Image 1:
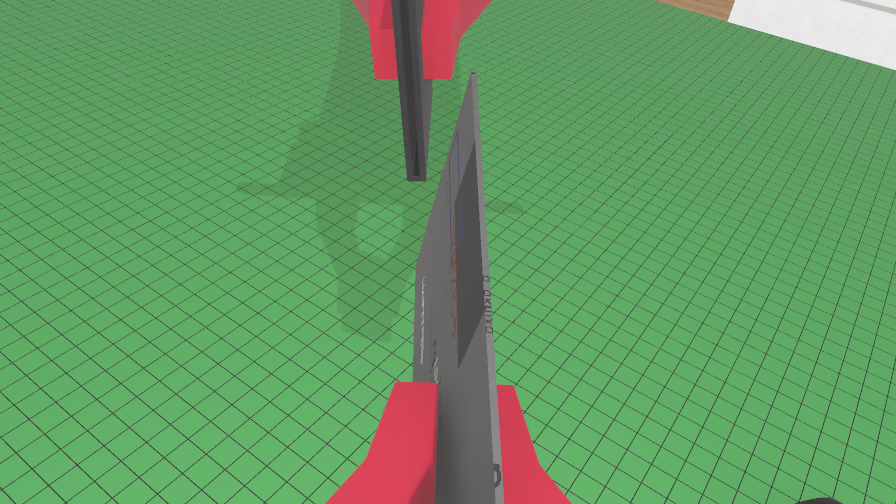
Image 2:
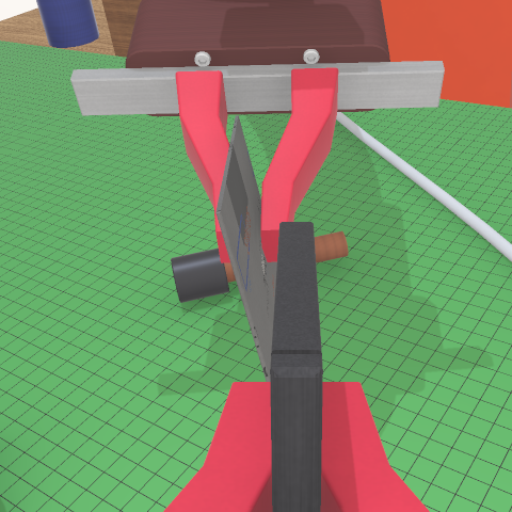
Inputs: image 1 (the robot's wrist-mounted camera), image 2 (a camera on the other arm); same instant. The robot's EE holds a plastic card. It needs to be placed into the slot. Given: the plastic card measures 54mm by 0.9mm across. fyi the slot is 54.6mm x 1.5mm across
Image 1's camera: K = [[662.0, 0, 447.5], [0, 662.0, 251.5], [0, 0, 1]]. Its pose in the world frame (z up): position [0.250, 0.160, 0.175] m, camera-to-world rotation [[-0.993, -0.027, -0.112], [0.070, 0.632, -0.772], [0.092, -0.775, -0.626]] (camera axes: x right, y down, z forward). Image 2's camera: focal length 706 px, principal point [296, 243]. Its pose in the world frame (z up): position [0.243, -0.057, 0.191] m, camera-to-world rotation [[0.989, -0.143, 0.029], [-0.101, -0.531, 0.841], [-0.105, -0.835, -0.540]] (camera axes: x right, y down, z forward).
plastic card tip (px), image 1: [441, 182]
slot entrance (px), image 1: [409, 86]
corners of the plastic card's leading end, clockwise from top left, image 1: [469, 77], [474, 77], [420, 261], [416, 261]
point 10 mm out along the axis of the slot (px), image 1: [406, 114]
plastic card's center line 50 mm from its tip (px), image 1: [442, 410]
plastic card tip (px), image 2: [256, 340]
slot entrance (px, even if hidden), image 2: [296, 395]
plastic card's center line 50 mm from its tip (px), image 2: [258, 244]
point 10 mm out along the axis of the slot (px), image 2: [296, 361]
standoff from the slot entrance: 25.6 mm
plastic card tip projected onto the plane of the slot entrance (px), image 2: [247, 420]
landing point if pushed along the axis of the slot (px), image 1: [445, 104]

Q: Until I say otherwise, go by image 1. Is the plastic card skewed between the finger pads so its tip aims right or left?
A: left

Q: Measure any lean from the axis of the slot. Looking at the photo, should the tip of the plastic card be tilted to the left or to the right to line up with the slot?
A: To the right.

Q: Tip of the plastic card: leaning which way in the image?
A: Left

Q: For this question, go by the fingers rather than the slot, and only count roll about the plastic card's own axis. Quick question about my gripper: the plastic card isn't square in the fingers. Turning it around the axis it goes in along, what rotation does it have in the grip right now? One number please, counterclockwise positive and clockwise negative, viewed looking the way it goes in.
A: -12°

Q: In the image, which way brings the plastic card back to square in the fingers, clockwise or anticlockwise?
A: anticlockwise

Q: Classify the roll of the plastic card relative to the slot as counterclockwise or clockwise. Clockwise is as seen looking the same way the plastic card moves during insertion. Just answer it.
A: clockwise

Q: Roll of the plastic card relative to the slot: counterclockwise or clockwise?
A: clockwise

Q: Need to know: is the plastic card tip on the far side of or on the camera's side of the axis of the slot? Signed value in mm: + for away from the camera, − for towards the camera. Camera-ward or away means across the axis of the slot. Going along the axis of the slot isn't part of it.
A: 3.9

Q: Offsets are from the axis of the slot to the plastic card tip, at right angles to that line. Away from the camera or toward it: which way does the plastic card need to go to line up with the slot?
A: toward

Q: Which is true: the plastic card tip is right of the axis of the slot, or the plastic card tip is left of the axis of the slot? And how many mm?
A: right, 8.3 mm

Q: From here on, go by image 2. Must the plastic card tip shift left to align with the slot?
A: no

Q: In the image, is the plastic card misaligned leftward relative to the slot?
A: Yes
